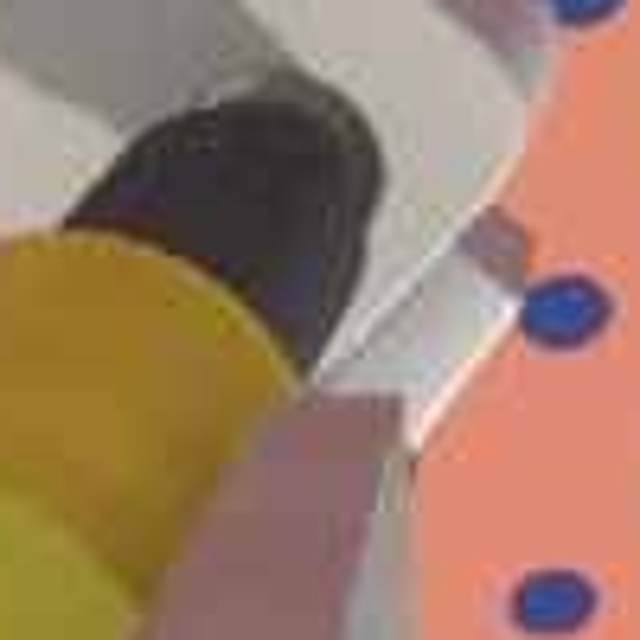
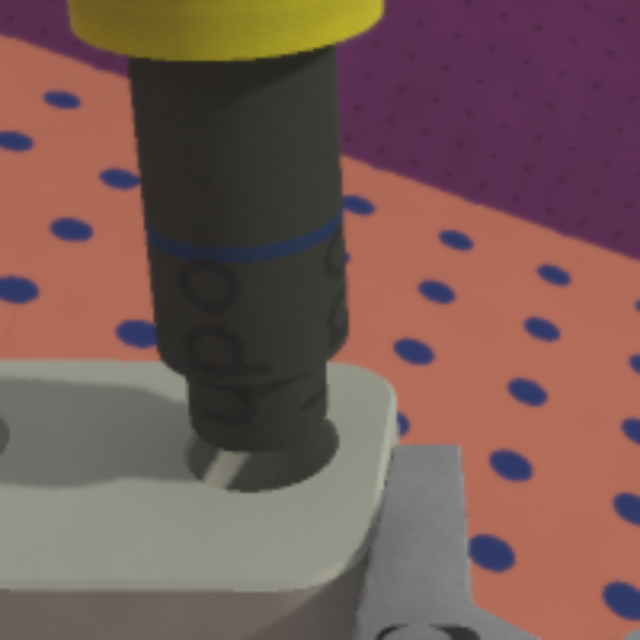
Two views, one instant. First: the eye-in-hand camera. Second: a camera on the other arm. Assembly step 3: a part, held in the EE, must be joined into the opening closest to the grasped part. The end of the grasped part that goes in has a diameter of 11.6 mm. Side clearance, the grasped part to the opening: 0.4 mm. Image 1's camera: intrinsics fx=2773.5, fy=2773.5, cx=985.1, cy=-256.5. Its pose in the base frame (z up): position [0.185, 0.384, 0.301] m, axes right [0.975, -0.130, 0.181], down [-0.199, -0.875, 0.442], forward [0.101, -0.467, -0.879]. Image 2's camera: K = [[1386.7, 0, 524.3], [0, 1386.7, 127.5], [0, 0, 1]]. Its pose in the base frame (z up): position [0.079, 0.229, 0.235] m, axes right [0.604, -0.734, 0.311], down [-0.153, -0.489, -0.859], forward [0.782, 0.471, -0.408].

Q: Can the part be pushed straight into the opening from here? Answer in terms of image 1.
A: Yes. It's lined up and straight, so push it straight in.
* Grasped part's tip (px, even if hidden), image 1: [265, 187]
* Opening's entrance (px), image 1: [278, 169]
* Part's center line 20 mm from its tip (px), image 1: [169, 323]
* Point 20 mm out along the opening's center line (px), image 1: [186, 300]
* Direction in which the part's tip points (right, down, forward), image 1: [0.00, -0.20, 0.98]
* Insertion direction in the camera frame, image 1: [0.00, -0.20, 0.98]
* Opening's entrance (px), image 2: [262, 445]
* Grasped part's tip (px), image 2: [259, 415]
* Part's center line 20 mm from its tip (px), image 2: [244, 202]
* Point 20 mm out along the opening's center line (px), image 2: [246, 236]
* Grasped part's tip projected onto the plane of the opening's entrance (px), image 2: [262, 445]
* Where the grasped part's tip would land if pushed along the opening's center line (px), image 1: [278, 169]
